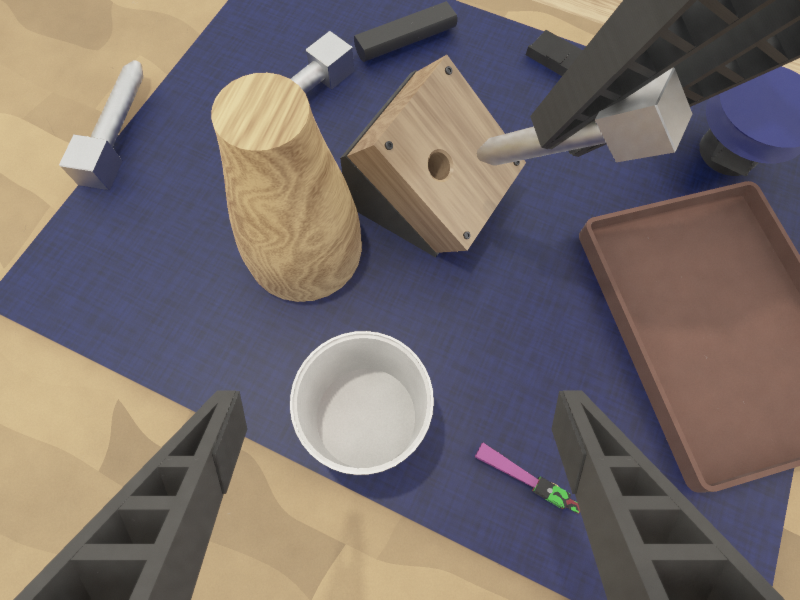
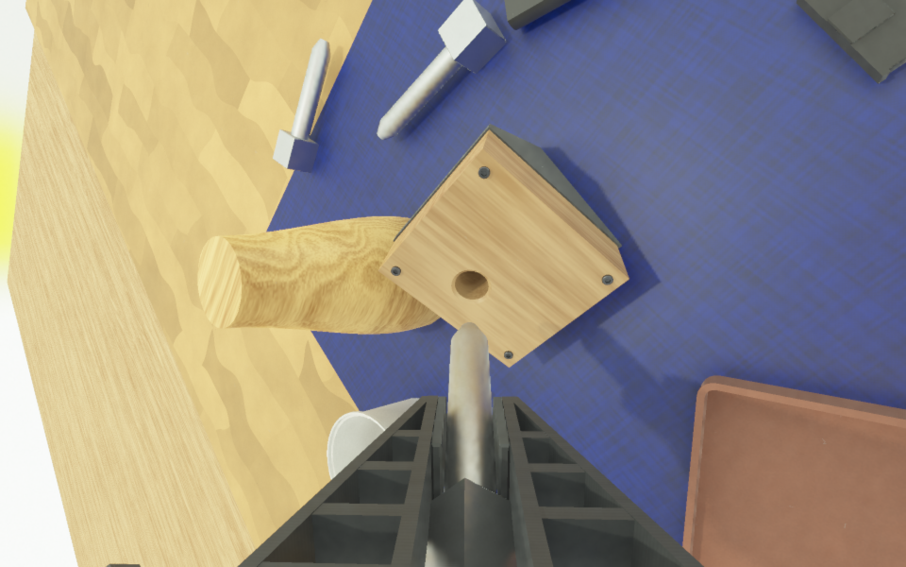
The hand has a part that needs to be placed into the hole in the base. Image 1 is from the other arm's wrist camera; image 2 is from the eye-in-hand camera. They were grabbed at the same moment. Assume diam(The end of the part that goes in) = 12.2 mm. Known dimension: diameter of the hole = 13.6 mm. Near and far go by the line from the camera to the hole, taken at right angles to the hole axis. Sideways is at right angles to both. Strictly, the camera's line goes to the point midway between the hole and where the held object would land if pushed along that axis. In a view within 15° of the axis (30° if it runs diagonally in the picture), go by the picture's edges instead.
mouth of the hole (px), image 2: (471, 287)
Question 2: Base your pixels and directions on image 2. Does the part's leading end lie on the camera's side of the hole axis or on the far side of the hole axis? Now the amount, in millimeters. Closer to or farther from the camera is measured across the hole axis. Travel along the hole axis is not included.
camera's side, 1 mm
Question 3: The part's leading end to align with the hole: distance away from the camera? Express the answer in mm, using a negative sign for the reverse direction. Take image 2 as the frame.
1
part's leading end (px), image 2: (469, 329)
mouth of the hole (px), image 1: (440, 165)
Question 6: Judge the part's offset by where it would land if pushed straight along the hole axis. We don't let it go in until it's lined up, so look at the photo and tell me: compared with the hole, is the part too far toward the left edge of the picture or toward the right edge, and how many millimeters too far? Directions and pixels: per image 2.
Toward the right edge, 2 mm
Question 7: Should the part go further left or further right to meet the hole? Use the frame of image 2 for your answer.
left
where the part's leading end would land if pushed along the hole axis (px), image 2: (477, 286)
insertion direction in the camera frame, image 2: [0.15, -0.54, 0.83]
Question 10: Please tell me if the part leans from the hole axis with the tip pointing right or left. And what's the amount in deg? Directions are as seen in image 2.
left, 7°
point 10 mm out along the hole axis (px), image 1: (453, 161)
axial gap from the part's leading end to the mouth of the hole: 27 mm
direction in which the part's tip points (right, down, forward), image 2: [0.03, -0.54, 0.84]
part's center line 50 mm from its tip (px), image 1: (579, 131)
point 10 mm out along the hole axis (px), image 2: (468, 301)
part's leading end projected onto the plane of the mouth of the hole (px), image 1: (444, 165)
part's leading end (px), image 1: (481, 154)
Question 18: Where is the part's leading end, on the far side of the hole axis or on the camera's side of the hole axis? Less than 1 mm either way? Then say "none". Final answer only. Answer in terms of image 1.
far side
